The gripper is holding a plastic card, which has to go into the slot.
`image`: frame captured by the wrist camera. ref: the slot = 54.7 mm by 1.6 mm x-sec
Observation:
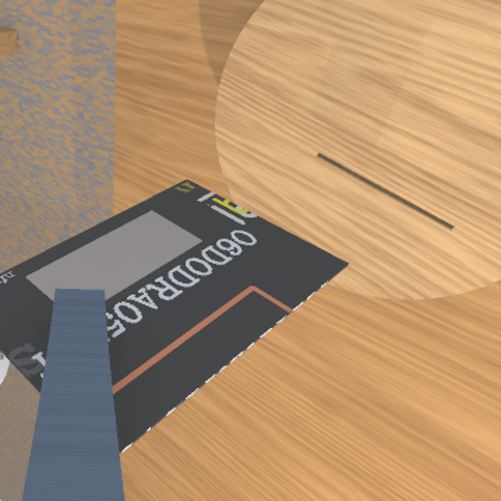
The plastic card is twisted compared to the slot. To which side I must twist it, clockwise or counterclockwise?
Clockwise

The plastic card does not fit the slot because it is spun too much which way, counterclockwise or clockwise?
counterclockwise

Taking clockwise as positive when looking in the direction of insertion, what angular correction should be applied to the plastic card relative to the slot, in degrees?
7°

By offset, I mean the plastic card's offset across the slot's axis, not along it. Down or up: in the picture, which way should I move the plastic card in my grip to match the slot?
down
